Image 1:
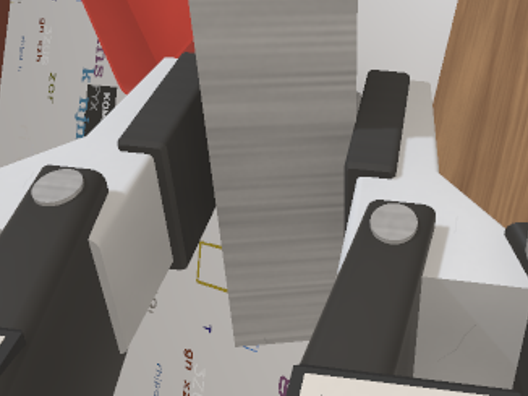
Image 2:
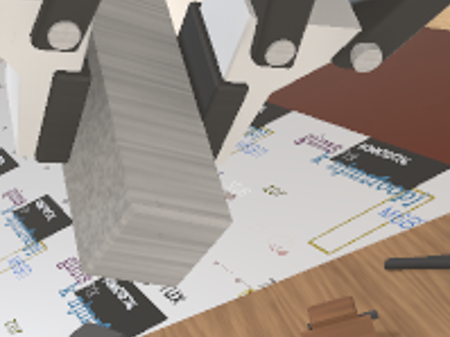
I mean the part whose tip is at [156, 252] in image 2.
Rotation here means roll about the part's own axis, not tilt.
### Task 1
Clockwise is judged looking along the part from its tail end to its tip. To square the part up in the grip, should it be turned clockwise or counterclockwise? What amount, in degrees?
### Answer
13° clockwise

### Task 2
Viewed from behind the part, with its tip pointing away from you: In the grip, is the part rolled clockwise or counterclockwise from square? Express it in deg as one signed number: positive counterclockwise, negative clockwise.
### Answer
13
